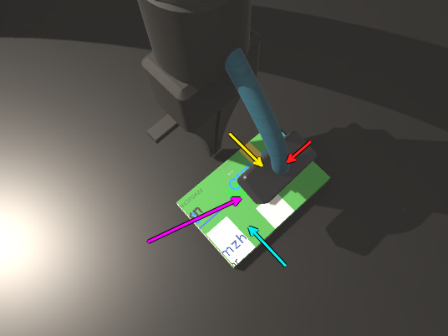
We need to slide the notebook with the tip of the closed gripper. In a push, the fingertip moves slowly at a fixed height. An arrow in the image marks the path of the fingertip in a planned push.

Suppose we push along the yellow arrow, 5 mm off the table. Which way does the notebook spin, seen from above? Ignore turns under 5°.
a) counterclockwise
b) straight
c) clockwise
c
